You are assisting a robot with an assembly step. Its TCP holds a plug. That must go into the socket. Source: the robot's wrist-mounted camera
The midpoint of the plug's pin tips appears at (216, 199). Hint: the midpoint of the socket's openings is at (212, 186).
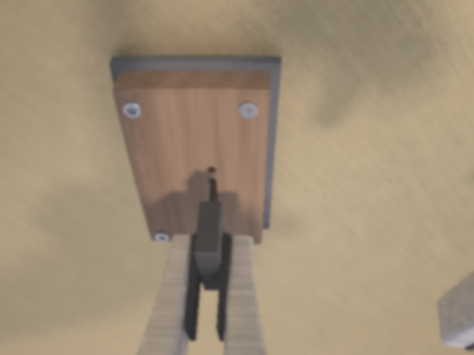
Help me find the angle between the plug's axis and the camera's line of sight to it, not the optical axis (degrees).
52
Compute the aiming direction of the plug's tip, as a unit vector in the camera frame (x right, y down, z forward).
[-0.01, -0.85, 0.52]
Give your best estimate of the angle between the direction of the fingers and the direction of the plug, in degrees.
1
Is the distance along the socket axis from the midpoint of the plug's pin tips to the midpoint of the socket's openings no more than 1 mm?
No
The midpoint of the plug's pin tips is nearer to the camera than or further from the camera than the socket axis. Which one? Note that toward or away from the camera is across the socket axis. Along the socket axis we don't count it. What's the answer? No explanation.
Nearer
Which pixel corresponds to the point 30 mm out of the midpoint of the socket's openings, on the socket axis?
(203, 266)
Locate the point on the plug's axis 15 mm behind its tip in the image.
(212, 239)
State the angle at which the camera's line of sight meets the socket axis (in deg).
49
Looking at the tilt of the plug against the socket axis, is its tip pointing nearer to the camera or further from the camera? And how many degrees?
2° nearer
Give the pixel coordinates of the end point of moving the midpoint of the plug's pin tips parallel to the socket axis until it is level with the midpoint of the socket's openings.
(217, 183)
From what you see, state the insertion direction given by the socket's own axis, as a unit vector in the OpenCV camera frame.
[0.00, -0.83, 0.55]
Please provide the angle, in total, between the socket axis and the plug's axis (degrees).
2
